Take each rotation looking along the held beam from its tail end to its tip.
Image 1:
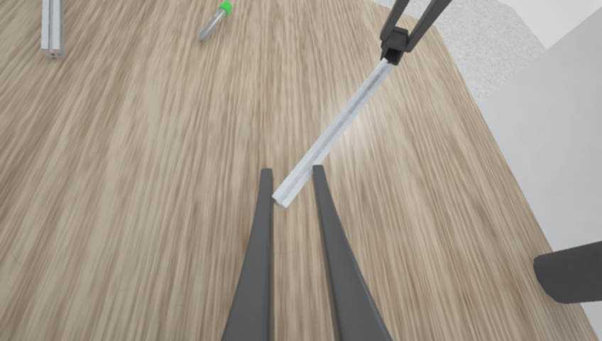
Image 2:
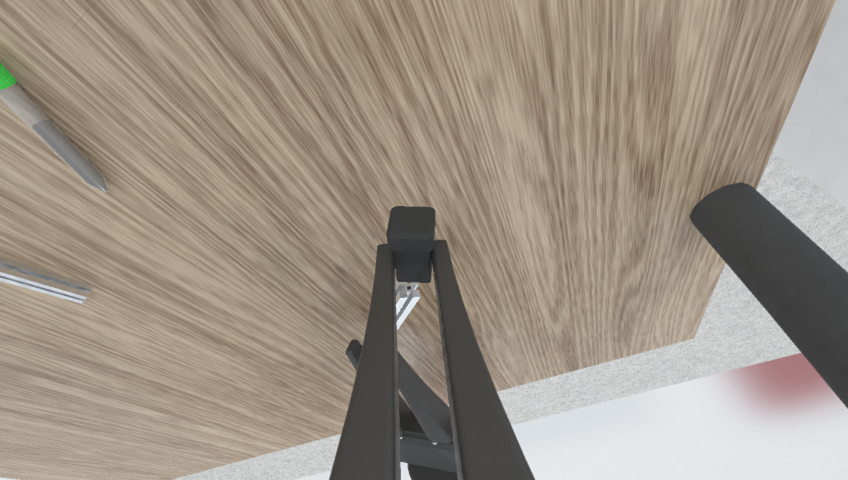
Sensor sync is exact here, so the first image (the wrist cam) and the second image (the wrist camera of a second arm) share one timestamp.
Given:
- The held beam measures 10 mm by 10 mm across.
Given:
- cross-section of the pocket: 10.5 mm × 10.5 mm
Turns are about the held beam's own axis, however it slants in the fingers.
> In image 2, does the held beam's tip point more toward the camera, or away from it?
Toward
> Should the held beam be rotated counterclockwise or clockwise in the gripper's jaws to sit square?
Counterclockwise
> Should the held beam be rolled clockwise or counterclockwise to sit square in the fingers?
Counterclockwise
